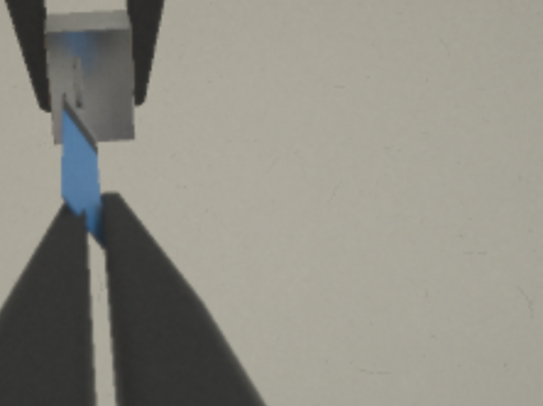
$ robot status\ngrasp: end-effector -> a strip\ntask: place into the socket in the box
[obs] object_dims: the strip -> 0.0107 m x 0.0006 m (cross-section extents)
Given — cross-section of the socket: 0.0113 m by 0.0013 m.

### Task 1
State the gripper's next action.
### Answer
Roll the strip 31° clockwise, as seen from its rear end. Shift the strip 2 mm to the near side. Then push it straight in.
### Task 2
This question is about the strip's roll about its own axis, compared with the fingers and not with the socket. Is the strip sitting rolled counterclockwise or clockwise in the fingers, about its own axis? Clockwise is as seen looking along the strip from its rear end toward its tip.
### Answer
counterclockwise
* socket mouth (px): [78, 84]
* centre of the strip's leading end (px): [79, 115]
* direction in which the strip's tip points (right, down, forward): [-0.05, -0.44, 0.90]
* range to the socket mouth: 16.4 cm
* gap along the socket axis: 14 mm
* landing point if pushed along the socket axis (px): [78, 91]
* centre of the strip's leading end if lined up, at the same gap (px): [78, 107]
